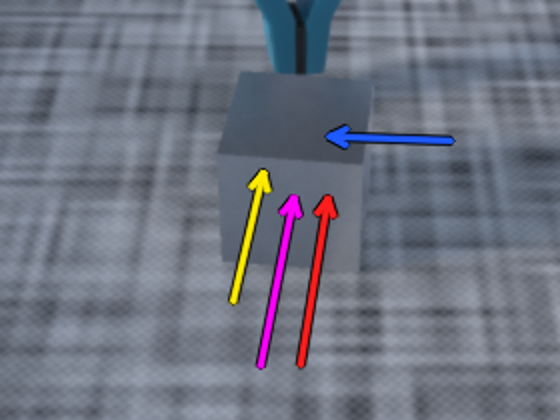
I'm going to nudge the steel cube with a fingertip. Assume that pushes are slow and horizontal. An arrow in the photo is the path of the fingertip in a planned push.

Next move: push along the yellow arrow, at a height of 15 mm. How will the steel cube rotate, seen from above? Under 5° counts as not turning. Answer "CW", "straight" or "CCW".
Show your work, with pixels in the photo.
The push goes from [233, 301] to [263, 172].
In the photo, it goes mostly up.
The center of mass is at [298, 169]. Projected to the push's height, it's at [298, 177].
The push's line passes left of the center of mass.
Pushing up, left of the center of mass, turns it clockwise.
Answer: CW
